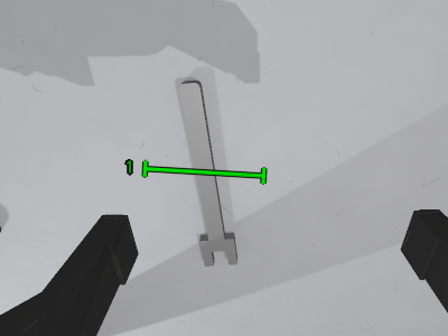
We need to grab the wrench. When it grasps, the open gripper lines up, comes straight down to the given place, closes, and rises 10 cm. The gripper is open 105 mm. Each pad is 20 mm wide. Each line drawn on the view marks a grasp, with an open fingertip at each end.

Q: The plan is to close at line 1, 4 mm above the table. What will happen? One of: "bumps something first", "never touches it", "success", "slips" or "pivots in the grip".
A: success
